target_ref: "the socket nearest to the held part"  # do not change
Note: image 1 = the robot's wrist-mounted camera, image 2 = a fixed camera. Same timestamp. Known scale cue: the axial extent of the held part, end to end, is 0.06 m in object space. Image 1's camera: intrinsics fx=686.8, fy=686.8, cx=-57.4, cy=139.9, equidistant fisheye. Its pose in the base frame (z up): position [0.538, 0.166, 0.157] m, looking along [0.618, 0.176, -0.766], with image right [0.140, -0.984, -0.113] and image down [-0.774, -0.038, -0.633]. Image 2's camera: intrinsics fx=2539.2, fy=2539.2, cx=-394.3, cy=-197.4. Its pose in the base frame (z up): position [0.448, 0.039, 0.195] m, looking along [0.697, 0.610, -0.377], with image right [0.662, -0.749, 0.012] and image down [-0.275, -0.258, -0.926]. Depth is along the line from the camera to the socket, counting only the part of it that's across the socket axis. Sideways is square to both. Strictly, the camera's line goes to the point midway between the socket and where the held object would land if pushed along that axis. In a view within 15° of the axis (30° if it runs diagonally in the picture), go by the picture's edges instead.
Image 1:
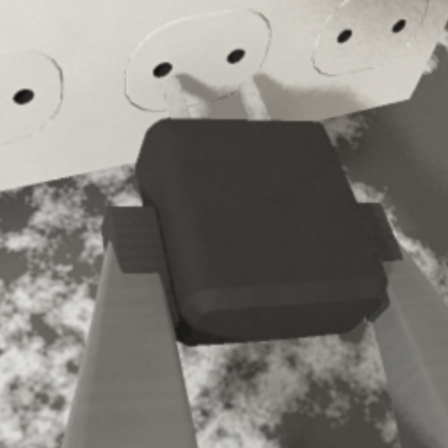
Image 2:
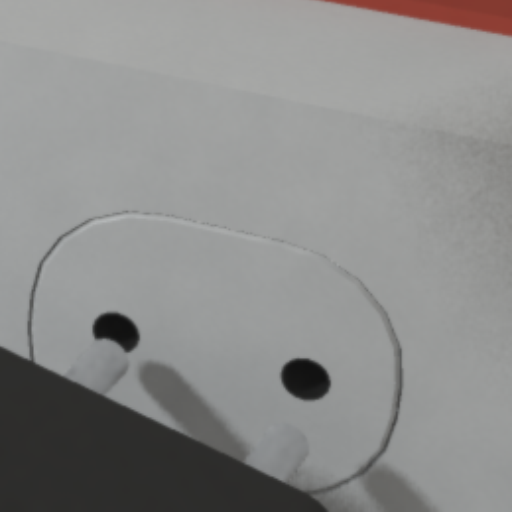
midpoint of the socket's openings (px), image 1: (200, 62)
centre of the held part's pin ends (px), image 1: (208, 84)
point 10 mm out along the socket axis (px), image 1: (217, 94)
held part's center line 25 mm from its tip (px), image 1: (238, 168)
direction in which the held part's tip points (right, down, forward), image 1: [0.01, -0.73, 0.68]
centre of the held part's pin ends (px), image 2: (198, 398)
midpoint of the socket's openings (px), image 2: (209, 355)
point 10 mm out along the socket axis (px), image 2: (188, 409)
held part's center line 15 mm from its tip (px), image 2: (139, 468)
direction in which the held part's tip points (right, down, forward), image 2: [0.55, -0.25, 0.79]
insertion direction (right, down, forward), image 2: [0.41, -0.34, 0.85]
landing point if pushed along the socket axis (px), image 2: (209, 370)
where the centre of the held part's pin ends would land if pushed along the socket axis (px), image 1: (199, 68)
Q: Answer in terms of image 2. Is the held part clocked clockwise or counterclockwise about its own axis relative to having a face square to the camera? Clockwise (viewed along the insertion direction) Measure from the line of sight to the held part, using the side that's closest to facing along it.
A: counterclockwise
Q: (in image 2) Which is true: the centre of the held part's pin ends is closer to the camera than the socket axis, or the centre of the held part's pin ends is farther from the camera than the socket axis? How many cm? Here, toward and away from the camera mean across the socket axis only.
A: 0.16 cm farther
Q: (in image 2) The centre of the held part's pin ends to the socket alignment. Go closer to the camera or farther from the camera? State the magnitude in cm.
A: 0.16 cm closer
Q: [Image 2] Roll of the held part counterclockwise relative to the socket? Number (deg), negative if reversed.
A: -7
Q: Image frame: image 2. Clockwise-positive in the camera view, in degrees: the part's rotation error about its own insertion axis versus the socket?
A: 7°
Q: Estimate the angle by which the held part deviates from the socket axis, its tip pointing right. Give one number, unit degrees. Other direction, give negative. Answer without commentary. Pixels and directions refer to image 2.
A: 10
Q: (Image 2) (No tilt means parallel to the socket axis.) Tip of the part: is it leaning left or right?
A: Right.
